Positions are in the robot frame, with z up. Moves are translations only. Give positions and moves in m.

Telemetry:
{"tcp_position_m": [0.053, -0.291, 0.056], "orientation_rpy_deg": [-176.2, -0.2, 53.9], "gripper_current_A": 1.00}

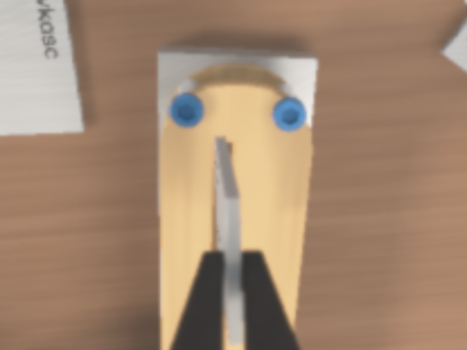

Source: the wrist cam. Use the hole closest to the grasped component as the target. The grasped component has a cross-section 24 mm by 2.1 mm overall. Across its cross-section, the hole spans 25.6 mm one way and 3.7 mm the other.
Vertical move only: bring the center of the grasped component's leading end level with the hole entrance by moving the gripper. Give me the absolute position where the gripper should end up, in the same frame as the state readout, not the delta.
[0.053, -0.291, 0.048]
